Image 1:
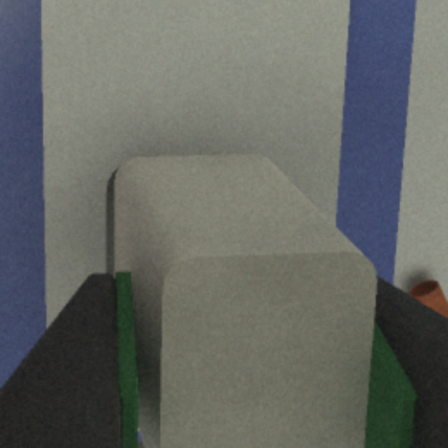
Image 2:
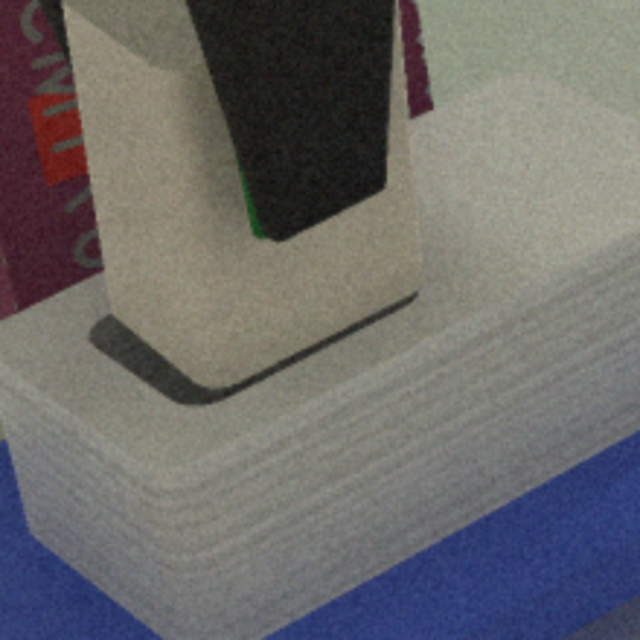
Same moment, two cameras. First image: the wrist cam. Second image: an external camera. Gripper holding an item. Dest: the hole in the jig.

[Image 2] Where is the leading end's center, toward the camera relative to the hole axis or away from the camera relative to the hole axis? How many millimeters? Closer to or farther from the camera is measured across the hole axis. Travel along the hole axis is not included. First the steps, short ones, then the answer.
Image 2: leading end at [266, 292], hole at [253, 311]
Image 1: leading end at [194, 260], hole at [193, 271]
Let g be the gap along the axis, d the offset away from image 2's camera, and s the offset to the right in image 2
s ≈ 2.3 mm
In image 2 it looks 2.2 mm out along the axis: 0.85 g + 0.52 d = 2.2
In image 1 it looks -1.9 mm out along the axis: 0.36 g - 0.62 d - 0.7 s = -1.9
Solving: g = 1.7 mm, d = 1.5 mm
Answer: Away, 1.5 mm

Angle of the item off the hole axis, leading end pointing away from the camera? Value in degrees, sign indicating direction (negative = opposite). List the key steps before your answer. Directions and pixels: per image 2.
If it were straight, the item would be seen about 59° from end-on
It's seen about 54° from end-on
Its back end leans 59 - 54 = 5° toward the camera, so its leading end points away from the camera
Answer: 5

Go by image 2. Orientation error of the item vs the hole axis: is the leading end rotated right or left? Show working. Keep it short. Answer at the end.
Leading end at [266, 292]
10 mm back along its center line: [259, 234]
If it were straight, that would be at [254, 232]
The difference has a component of 4.0 px right
At about 7.22 px/mm, that's 4.0 / 7.22 = 0.6 mm
Its back end leans asin(0.6 / 10) = 3° that way, so its leading end points left
Answer: Left

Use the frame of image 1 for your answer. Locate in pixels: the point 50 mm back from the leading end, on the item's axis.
[263, 385]

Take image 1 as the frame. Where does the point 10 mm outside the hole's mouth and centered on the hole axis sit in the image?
[198, 291]

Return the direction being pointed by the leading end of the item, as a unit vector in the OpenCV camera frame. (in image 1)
[-0.11, -0.29, 0.95]

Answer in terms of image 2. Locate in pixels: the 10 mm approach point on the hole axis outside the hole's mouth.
[241, 251]

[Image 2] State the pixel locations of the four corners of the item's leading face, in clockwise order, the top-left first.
[98, 303], [317, 196], [435, 282], [211, 396]

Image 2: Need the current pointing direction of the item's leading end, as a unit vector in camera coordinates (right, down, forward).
[0.09, 0.78, 0.61]

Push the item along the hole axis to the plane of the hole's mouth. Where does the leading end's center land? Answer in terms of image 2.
[268, 303]

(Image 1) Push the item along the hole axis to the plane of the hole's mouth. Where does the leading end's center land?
[193, 256]

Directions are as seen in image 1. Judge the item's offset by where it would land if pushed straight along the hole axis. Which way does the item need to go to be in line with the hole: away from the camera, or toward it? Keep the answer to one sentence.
It needs to go away from the camera.

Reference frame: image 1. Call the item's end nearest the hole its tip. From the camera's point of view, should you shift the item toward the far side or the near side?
The far side
